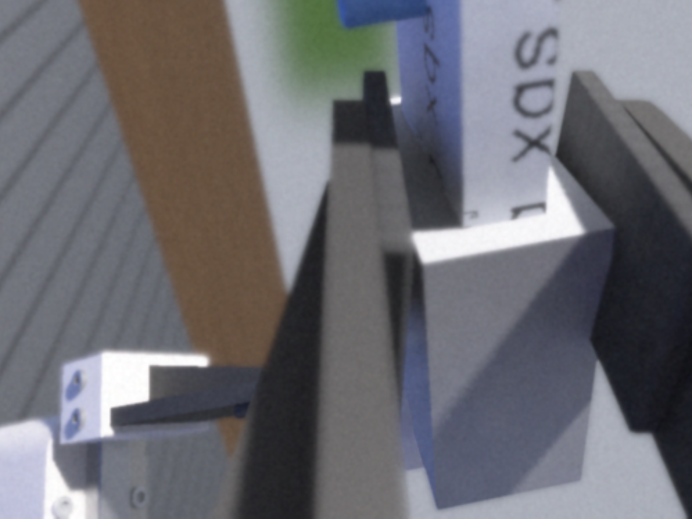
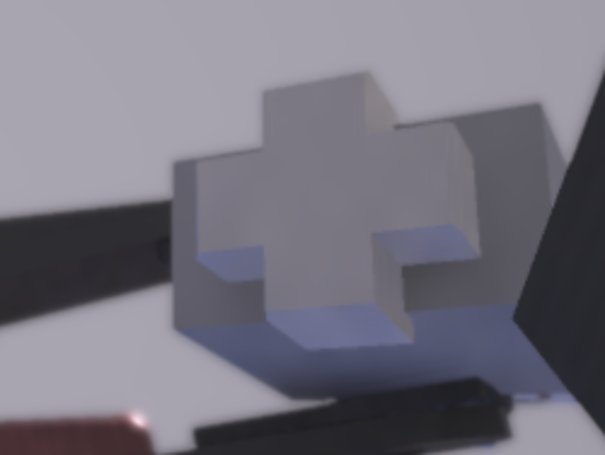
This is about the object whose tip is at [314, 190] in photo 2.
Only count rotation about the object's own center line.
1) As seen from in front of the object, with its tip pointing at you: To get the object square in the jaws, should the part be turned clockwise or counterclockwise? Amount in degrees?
8° counterclockwise
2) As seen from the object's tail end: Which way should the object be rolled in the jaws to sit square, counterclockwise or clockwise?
Clockwise
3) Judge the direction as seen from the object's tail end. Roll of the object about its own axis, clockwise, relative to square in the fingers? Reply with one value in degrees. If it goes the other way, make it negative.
-8
